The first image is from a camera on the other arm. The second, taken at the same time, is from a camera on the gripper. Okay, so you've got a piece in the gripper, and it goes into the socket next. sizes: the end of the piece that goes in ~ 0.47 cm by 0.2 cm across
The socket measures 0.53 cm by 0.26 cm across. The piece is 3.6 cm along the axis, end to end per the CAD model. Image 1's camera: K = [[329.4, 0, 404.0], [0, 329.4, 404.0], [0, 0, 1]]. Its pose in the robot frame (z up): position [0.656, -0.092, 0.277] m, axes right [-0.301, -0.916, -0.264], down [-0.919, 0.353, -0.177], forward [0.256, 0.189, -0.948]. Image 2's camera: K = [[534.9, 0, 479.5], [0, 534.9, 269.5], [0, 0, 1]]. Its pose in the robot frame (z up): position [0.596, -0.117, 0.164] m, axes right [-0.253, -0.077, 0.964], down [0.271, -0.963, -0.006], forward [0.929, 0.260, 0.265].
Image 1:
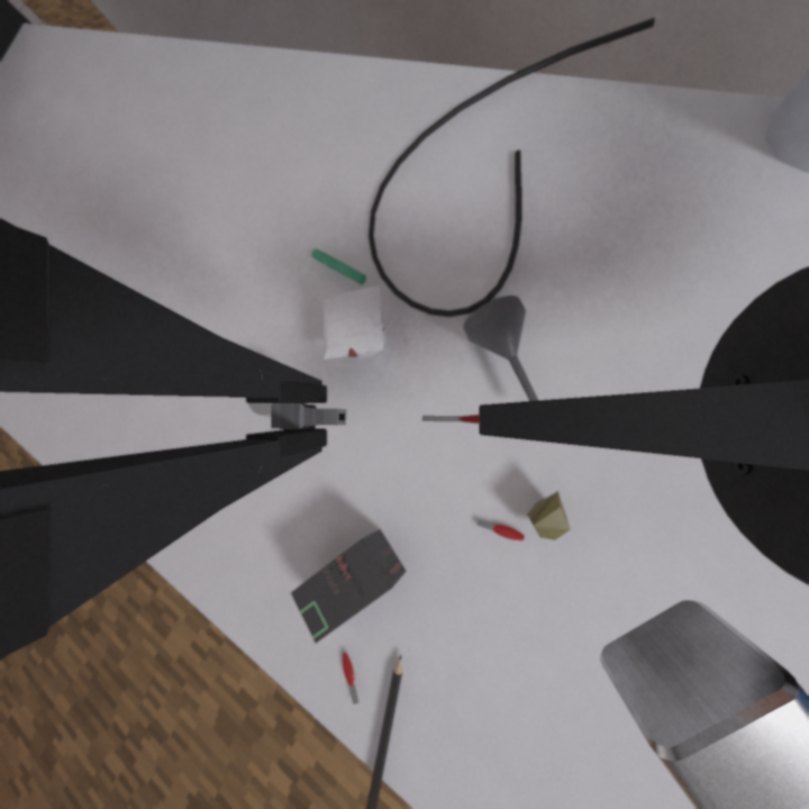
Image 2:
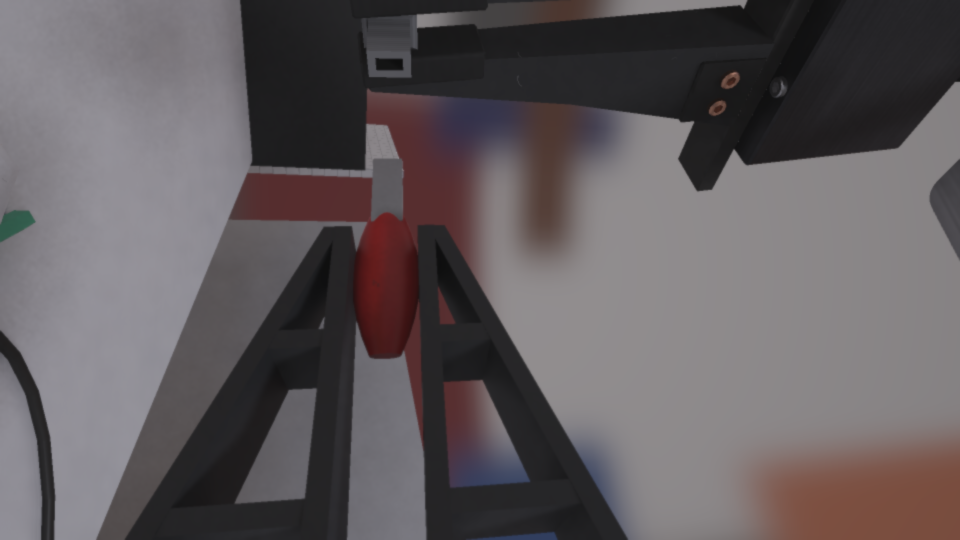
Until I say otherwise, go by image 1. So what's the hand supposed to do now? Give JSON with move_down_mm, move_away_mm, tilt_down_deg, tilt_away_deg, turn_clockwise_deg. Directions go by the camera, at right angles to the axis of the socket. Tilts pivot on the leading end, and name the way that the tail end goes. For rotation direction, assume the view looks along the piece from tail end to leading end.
{"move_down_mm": 0.0, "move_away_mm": 0.0, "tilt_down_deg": 0, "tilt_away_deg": 0, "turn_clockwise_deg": 0}
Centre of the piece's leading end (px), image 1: (423, 418)
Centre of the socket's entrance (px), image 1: (341, 417)
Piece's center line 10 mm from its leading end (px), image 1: (454, 418)
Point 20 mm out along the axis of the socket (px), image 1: (398, 418)
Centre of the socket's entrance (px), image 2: (389, 64)
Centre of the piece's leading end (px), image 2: (388, 162)
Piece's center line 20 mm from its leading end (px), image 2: (386, 258)
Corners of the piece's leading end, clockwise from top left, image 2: (373, 158), (402, 158), (402, 167), (374, 167)
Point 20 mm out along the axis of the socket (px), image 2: (388, 130)
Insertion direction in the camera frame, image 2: [-0.09, -0.80, 0.59]
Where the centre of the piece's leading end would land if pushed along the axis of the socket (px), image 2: (389, 64)
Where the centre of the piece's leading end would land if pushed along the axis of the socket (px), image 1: (341, 417)
